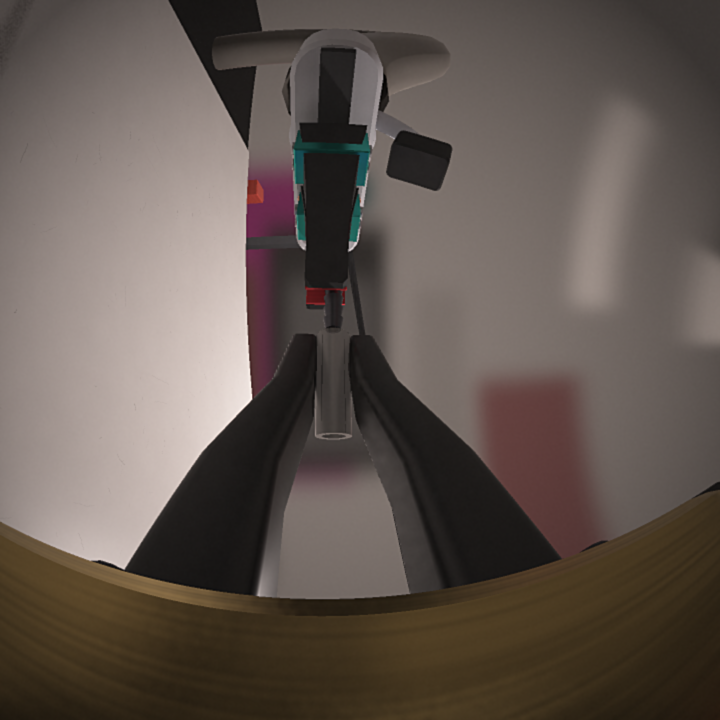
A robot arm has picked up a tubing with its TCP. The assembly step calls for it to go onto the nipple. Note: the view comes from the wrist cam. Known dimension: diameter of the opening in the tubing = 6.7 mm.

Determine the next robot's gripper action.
It's lined up and straight, so guide it straight on.

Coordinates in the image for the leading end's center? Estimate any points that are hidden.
(333, 335)

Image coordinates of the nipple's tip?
(333, 329)

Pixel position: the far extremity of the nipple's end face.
(333, 333)

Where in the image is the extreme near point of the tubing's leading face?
(333, 327)

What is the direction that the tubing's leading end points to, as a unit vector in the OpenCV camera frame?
[-0.02, -0.91, 0.41]

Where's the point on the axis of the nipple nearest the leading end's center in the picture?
(333, 335)

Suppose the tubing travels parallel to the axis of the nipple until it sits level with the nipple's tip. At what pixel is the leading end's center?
(333, 329)
